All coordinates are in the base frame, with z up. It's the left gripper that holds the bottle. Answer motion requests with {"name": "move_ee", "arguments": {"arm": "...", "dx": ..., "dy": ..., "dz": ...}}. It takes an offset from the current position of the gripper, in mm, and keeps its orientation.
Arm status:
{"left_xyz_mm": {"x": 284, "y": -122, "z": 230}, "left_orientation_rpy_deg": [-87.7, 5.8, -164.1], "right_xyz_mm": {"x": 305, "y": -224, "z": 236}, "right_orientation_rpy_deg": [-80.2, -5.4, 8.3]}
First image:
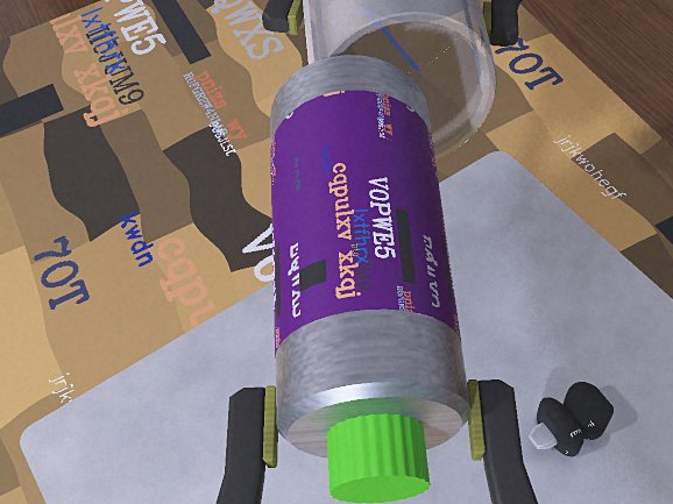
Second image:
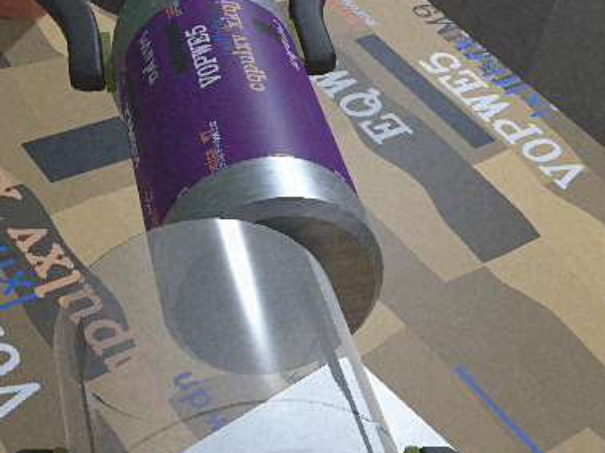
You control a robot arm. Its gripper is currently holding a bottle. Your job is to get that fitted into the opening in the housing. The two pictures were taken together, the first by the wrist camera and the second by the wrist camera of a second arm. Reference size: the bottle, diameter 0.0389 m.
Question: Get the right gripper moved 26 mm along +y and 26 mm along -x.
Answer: {"name": "move_ee", "arguments": {"arm": "right", "dx": -26, "dy": 26, "dz": 0}}
